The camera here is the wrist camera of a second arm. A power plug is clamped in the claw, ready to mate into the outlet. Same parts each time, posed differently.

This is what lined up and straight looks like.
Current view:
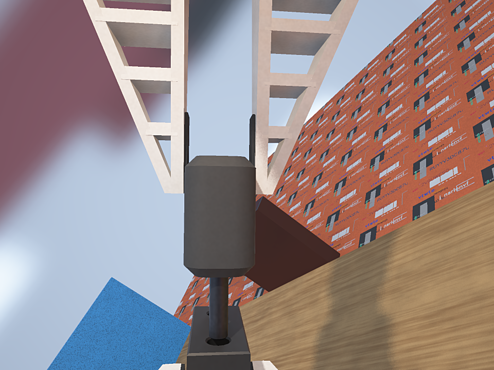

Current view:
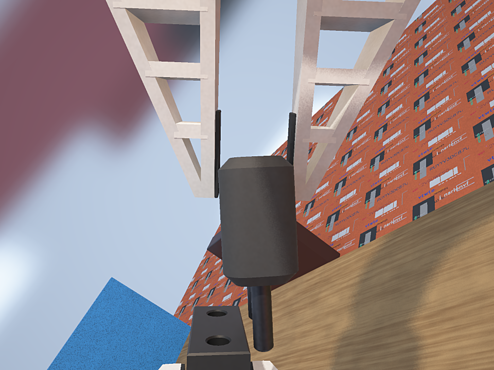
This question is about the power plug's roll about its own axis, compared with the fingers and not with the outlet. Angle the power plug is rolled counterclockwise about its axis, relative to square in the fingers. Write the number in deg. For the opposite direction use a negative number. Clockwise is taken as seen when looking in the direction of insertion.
2.2
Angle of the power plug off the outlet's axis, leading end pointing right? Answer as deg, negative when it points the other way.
3.5
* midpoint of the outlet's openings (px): (217, 325)
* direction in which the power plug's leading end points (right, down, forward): [0.05, 1.00, 0.01]

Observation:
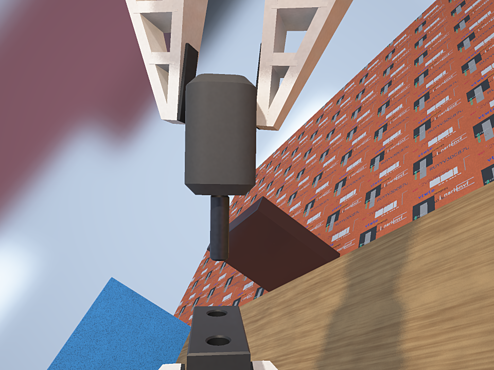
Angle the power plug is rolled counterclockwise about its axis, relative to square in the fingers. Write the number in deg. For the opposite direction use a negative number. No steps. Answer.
22.8
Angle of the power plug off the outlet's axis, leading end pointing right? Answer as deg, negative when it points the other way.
0.0
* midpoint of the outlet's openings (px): (217, 325)
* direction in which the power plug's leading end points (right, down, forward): [-0.01, 1.00, 0.00]

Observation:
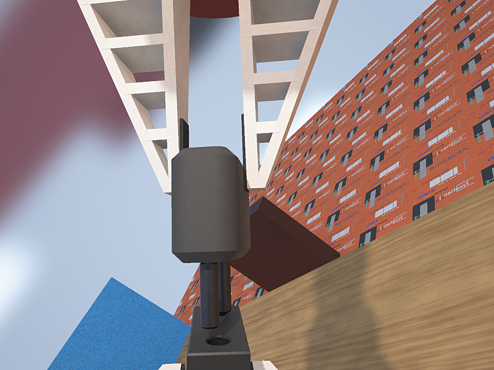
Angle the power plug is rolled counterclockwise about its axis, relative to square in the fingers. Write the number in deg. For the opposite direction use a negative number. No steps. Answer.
0.0
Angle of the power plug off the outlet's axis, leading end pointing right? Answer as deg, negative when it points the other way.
2.1
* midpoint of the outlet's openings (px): (217, 325)
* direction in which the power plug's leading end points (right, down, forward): [0.04, 0.99, -0.14]

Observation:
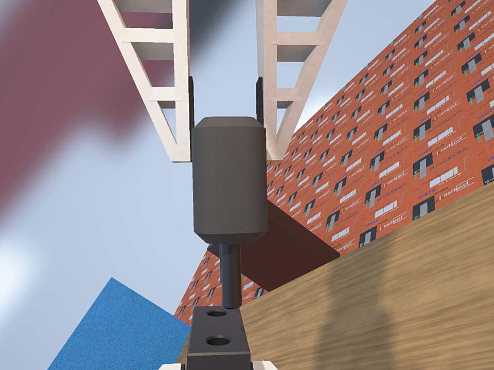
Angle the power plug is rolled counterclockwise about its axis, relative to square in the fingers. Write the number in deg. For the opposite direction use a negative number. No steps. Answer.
0.0
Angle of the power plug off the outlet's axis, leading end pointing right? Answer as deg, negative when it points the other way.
1.8
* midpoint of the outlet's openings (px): (217, 325)
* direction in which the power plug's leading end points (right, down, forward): [0.02, 1.00, 0.02]

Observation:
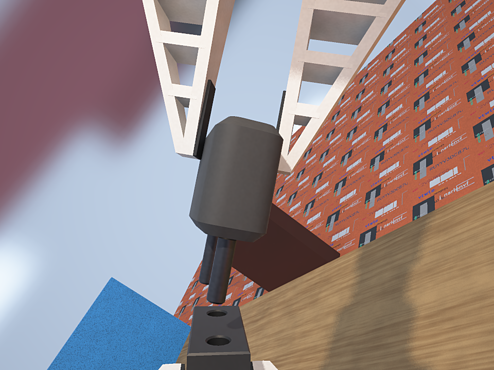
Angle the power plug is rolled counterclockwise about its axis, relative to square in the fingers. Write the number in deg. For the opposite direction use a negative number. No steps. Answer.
19.1
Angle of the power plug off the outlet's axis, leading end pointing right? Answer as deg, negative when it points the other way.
-10.3
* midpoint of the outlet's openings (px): (217, 325)
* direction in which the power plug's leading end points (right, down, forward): [-0.19, 0.98, -0.07]
